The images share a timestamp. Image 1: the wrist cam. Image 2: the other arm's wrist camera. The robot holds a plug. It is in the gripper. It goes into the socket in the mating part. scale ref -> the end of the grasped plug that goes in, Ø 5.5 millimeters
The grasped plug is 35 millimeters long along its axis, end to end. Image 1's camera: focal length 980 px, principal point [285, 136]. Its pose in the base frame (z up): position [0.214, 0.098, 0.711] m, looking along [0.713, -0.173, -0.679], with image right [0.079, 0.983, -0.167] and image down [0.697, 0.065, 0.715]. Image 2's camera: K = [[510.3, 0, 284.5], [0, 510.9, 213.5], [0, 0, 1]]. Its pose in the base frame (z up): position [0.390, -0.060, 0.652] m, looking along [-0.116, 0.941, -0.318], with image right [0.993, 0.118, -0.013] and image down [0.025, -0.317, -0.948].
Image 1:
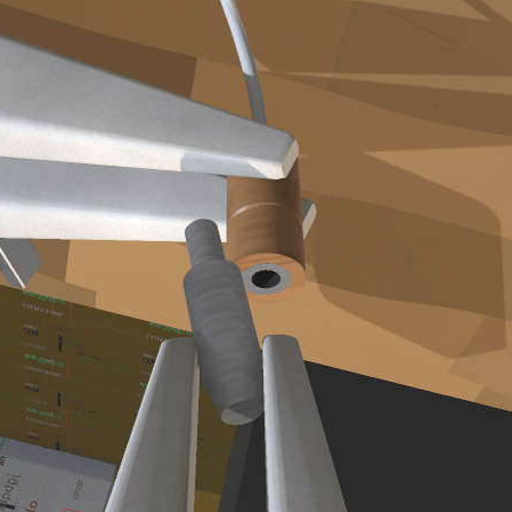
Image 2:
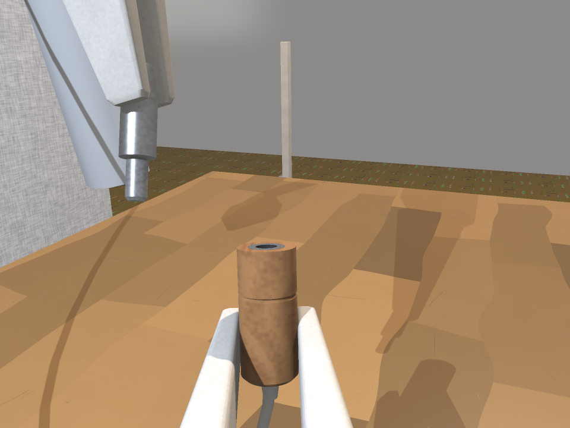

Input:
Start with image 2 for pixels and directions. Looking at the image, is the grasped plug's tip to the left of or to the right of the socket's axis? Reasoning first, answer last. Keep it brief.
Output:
Leading end at [136, 200], socket at [266, 246]
Gap along the axis ≈ 13.2 mm
Pushed straight in, it lands at [138, 252]
Its miss has a component of 127.5 px to the left
Scale that way ≈ 3.91 px/mm
Offset = 127.5 / 3.91 = 32.6 mm
So: left

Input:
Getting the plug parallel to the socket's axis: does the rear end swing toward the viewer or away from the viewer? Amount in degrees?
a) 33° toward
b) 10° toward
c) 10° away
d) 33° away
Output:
b

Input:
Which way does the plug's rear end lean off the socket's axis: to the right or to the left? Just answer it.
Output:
right
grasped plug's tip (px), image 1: [200, 226]
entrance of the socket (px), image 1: [266, 279]
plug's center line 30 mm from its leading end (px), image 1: [235, 382]
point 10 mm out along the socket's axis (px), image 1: [267, 321]
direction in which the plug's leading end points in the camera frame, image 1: [-0.23, -0.67, 0.71]
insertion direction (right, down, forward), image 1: [-0.04, -0.69, 0.72]
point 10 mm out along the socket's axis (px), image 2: [265, 208]
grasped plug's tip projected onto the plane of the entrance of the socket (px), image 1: [202, 169]

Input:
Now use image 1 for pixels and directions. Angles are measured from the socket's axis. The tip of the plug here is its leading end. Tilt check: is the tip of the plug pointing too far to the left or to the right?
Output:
left

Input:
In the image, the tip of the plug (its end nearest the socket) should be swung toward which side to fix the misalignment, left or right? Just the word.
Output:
right

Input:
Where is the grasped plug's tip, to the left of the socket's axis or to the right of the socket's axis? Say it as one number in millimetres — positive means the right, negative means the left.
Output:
-11.7

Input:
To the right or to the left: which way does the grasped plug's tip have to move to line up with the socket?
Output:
right
